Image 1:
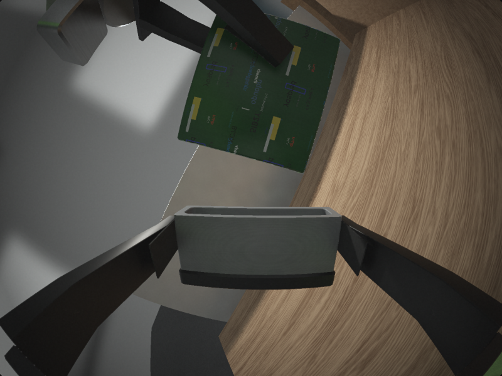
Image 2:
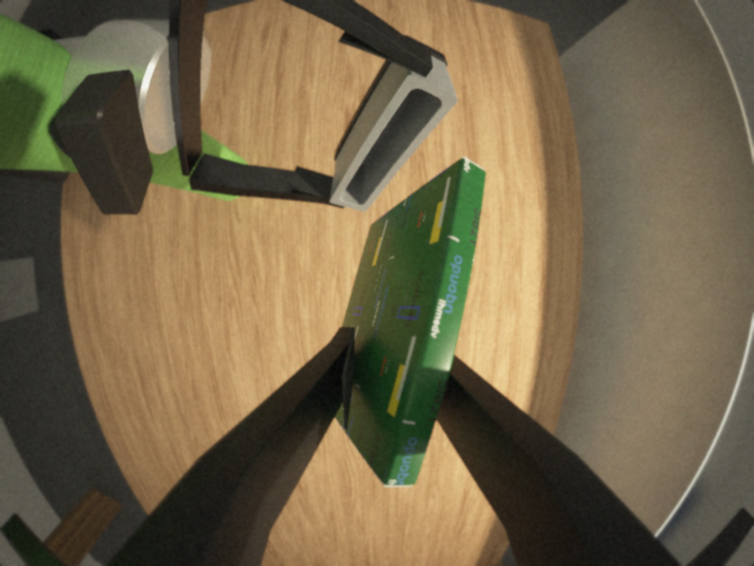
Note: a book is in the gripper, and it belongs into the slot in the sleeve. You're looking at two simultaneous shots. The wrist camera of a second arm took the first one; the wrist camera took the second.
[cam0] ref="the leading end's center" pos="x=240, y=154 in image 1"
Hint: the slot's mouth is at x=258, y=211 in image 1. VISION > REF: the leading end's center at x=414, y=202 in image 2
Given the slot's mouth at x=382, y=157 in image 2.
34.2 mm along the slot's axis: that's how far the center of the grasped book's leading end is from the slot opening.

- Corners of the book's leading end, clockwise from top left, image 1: x=177, y=139, x=182, y=139, x=299, y=171, x=303, y=174
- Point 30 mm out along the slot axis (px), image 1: x=258, y=161
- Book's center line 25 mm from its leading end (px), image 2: x=401, y=255
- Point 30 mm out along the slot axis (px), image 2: x=381, y=202
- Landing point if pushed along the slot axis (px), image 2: x=410, y=149
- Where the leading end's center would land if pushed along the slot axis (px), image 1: x=240, y=207
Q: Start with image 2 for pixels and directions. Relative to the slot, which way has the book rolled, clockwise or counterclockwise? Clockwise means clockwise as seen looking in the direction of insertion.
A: Counterclockwise
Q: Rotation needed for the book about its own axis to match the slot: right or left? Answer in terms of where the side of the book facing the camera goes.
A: Right
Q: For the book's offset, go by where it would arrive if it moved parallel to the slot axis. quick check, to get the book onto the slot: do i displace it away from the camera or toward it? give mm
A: away from the camera, 5.0 mm
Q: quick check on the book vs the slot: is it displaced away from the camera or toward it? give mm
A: toward the camera, 5.0 mm
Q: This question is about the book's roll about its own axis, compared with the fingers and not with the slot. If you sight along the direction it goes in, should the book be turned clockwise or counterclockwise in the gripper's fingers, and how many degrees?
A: Counterclockwise, 21.3 degrees
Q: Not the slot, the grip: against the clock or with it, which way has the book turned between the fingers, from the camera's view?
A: with
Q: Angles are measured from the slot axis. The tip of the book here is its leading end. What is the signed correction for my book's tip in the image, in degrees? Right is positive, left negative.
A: -14.5°
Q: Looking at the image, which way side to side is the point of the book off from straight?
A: Right
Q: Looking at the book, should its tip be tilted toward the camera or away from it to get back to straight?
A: away
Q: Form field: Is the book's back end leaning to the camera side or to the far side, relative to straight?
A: The back end leans 10.1° to the far side.
